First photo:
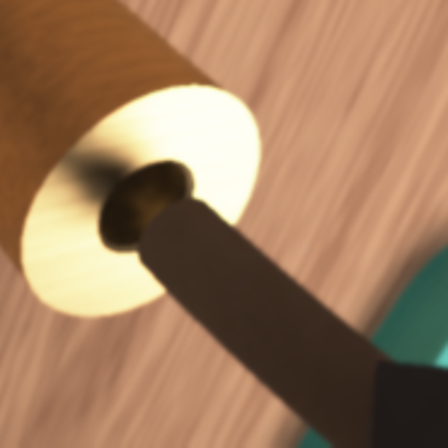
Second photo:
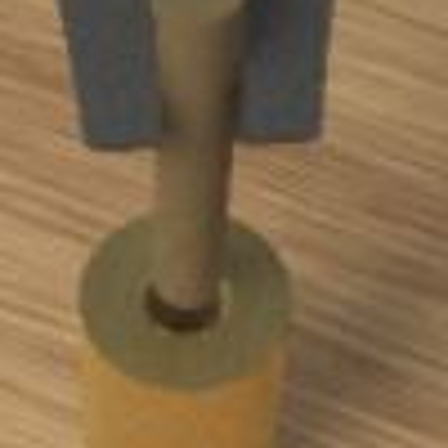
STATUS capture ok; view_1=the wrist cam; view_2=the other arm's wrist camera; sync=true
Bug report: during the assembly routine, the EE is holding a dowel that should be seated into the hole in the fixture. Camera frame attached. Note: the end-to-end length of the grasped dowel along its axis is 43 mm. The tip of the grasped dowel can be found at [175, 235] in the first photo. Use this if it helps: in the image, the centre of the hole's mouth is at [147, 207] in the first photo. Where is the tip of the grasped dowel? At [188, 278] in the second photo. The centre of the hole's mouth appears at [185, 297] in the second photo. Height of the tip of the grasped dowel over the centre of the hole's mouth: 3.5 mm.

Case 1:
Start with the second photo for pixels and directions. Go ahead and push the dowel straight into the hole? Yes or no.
Yes. It's lined up and straight, so push it straight in.
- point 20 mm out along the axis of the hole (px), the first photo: [337, 382]
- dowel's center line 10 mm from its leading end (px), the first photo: [268, 321]
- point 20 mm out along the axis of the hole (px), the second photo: [191, 182]
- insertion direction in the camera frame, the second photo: [0.01, 0.36, 0.93]
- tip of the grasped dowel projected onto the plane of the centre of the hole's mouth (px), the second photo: [187, 296]
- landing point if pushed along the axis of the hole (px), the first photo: [147, 206]
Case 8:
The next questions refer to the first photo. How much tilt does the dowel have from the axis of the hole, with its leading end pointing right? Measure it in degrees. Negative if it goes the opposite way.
0
